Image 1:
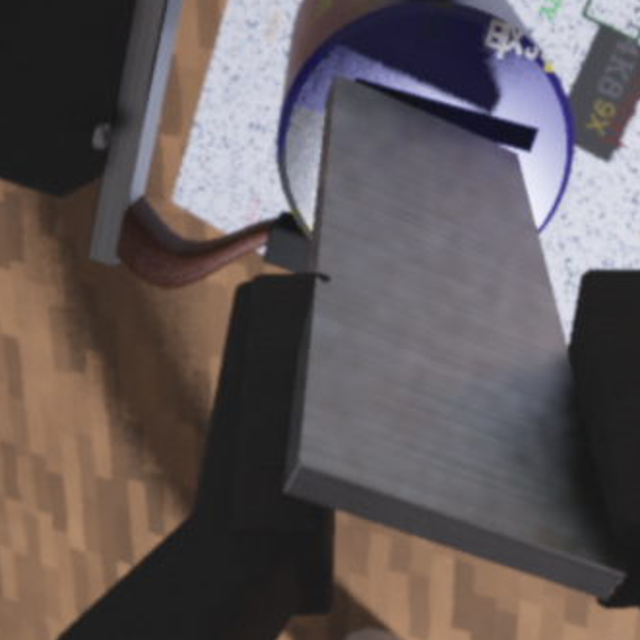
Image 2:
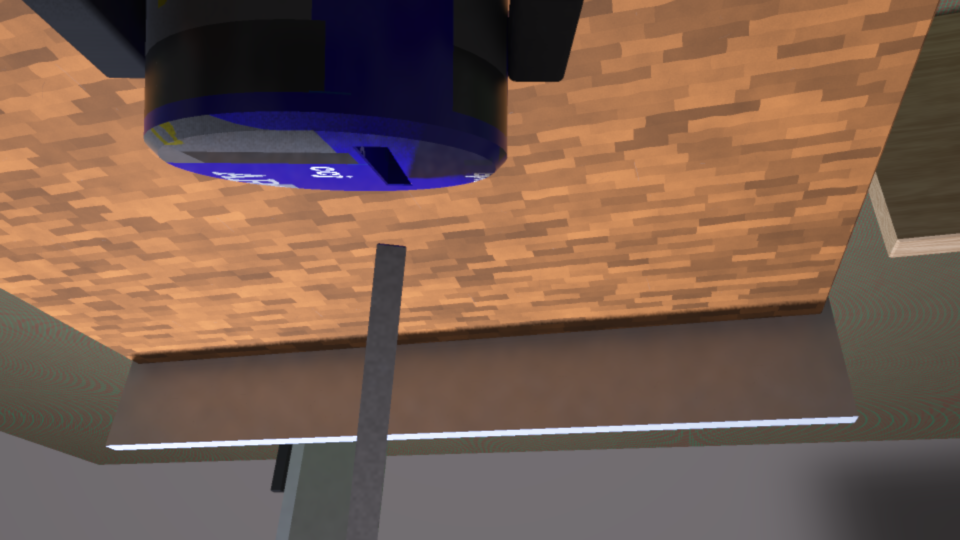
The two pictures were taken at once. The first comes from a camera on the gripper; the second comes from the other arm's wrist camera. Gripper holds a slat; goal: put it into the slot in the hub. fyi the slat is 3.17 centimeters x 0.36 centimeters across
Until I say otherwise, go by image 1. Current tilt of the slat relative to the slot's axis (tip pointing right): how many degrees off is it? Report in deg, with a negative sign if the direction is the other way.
+3

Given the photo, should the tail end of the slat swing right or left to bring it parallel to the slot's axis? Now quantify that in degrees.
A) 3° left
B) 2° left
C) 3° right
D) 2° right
C

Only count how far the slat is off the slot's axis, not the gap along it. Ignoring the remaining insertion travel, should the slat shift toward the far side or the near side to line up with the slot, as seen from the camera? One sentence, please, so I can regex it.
It should shift toward the far side.

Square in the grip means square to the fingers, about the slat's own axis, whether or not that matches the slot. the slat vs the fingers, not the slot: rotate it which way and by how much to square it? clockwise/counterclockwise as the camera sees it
counterclockwise, 25°

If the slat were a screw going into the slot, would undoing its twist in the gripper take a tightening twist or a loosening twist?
It would take a loosening twist of 25 degrees.

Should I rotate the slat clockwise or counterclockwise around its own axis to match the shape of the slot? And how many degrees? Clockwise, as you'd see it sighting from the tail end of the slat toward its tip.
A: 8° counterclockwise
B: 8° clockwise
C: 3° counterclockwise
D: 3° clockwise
A

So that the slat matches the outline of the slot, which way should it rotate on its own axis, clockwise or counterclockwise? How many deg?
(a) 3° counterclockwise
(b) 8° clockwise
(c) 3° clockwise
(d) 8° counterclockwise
d

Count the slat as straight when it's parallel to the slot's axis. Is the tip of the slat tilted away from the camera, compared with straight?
No

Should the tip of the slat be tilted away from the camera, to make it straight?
Yes
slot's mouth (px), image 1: (444, 115)
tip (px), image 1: (424, 123)
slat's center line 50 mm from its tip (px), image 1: (437, 278)
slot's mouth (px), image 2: (387, 169)
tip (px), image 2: (390, 251)
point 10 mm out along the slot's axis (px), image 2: (386, 235)
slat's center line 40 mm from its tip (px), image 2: (361, 531)
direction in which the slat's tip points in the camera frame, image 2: [0.10, -0.99, 0.04]
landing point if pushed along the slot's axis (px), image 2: (391, 163)
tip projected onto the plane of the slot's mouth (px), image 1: (418, 101)
